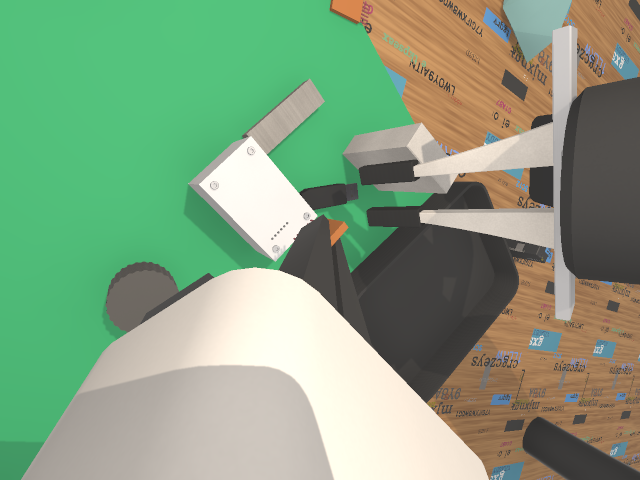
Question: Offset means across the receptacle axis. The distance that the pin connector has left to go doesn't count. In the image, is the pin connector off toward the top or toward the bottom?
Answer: Top

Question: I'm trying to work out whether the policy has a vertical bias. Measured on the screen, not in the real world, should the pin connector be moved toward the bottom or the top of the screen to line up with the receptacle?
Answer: Bottom

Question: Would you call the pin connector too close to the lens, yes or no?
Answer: Yes

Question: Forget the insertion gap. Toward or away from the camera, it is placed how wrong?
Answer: Too much toward the camera
